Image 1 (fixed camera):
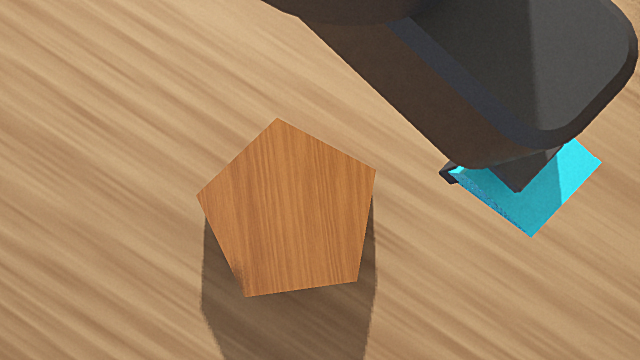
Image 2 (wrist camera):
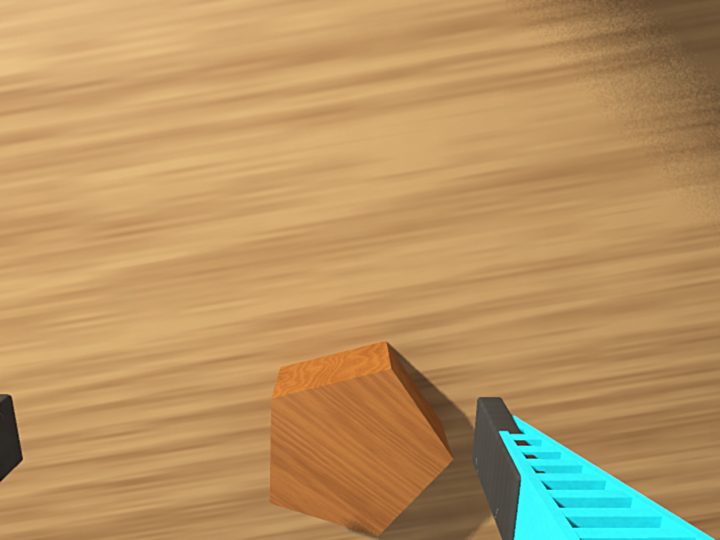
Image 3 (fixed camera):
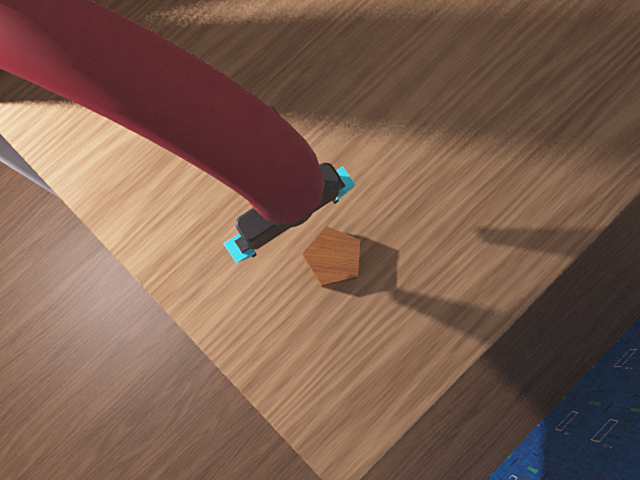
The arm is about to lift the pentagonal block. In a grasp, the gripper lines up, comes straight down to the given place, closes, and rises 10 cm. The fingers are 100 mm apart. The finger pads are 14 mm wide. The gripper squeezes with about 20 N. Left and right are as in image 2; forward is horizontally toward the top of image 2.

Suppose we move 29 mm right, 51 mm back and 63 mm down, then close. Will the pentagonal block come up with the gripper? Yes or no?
Yes

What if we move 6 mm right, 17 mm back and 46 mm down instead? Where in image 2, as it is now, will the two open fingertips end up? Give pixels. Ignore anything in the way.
(141, 393) and (455, 395)

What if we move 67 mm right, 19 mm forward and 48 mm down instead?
(333, 279) and (656, 282)

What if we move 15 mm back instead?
(30, 485) and (470, 485)

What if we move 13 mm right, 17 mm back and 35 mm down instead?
(149, 412) and (485, 413)
